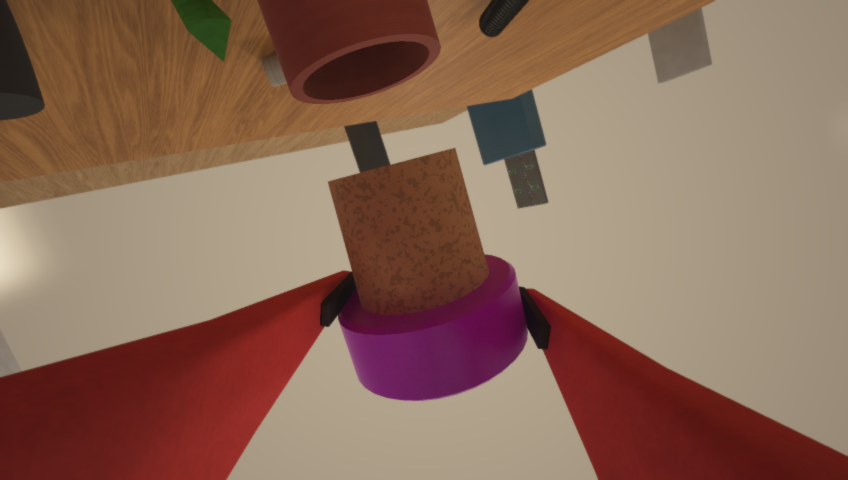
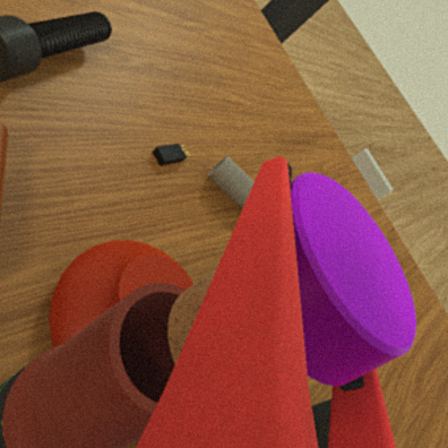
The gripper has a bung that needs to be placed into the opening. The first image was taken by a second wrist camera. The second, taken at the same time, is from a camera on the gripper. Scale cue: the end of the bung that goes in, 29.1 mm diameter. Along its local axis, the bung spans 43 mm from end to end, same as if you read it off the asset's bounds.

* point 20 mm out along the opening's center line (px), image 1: (395, 160)
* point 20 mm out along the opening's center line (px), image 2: (218, 313)
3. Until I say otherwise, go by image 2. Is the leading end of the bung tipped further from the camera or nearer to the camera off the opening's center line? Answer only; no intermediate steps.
nearer
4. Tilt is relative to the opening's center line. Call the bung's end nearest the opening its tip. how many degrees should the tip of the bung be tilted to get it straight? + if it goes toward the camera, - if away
-5°
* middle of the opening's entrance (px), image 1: (367, 74)
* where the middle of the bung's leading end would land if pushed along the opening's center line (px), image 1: (358, 63)
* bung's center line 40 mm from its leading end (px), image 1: (437, 332)
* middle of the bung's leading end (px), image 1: (391, 164)
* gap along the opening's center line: 21.2 mm
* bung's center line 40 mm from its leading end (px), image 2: (348, 260)
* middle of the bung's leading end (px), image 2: (215, 341)
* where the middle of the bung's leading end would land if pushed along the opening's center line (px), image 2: (161, 374)
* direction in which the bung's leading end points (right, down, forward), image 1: [-0.25, -0.94, -0.21]
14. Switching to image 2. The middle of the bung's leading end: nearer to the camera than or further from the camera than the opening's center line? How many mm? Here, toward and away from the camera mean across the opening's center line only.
nearer, 6.2 mm
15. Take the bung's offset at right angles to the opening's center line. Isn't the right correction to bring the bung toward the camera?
No
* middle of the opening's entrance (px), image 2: (170, 344)
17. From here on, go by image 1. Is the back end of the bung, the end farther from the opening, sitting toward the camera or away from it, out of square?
Away from it
